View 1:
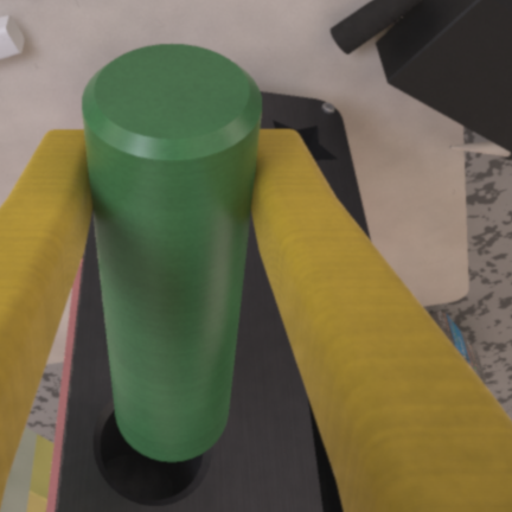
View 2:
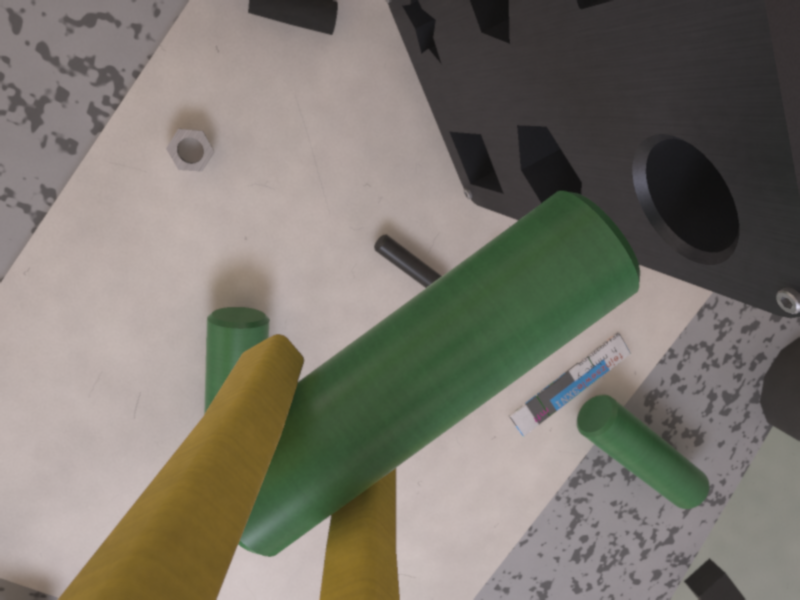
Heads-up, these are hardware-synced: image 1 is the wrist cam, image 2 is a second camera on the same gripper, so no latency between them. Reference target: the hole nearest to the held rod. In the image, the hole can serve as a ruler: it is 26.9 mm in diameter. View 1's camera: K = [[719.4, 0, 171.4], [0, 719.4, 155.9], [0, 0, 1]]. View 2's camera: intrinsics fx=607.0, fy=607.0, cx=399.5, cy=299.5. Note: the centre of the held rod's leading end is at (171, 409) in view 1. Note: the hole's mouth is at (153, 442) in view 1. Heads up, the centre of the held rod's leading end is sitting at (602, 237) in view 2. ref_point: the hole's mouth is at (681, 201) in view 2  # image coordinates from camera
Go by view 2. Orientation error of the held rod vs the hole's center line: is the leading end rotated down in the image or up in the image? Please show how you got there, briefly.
Leading end at (602, 237)
50 mm back along its center line: (409, 378)
If it were straight, that would be at (394, 353)
The difference has a component of 29.5 px down in the image
At about 4.89 px/mm, that's 29.5 / 4.89 = 6.0 mm
Its tail end leans asin(6.0 / 50) = 7° that way, so its leading end points up in the image
Answer: Up

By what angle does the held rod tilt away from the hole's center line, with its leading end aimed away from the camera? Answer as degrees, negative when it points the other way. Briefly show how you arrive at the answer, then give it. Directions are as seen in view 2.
If it were straight, the held rod would be seen about 65° from end-on
It's seen about 73° from end-on
Its tail end leans 73 - 65 = 8° away from the camera, so its leading end points toward the camera
Answer: -8

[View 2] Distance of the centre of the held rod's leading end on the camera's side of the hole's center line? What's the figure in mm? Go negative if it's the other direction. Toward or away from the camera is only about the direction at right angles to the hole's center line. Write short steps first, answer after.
View 2: leading end at (602, 237), hole at (681, 201)
View 1: leading end at (171, 409), hole at (153, 442)
Let g be the gap along the axis, d the offset away from view 2's camera, and s the offset downward in view 2
s ≈ -1.4 mm
In view 2 it looks 16.3 mm out along the axis: 0.85 g + 0.53 d = 16.3
In view 1 it looks 1.4 mm across the axis (right is positive): -0.72 d - 0.7 s = 1.4
Solving: g = 19.5 mm, d = -0.6 mm
Answer: 0.6

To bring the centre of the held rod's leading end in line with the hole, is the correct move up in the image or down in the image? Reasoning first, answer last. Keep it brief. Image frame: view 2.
Leading end at (602, 237), hole at (681, 201)
Gap along the axis ≈ 19.5 mm
Pushed straight in, it lands at (679, 194)
Its miss has a component of 6.8 px up in the image
Scale that way ≈ 4.71 px/mm
Offset = 6.8 / 4.71 = 1.4 mm
Answer: Down
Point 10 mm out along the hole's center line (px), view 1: (159, 426)
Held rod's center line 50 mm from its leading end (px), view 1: (171, 279)
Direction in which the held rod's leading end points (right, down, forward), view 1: [0.00, 0.73, 0.68]
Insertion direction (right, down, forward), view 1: [-0.17, 0.68, 0.72]
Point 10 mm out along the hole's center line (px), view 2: (642, 223)
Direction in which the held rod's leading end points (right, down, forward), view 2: [0.81, -0.59, -0.01]
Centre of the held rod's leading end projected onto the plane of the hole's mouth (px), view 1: (159, 442)
